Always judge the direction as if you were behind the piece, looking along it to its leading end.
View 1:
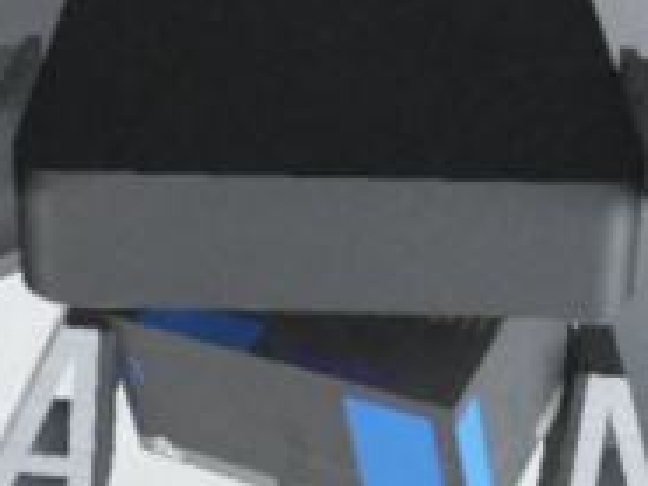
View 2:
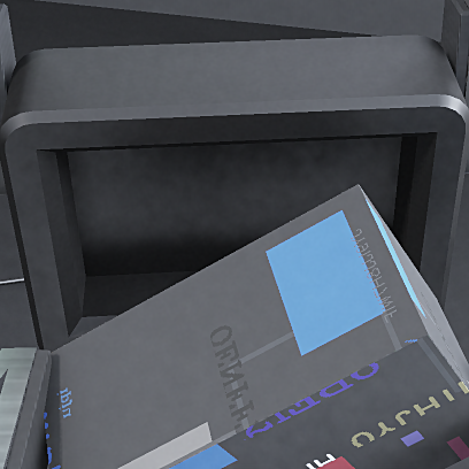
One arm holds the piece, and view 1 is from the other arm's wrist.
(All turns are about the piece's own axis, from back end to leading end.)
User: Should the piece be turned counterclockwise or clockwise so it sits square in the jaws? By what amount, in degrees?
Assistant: 27° clockwise
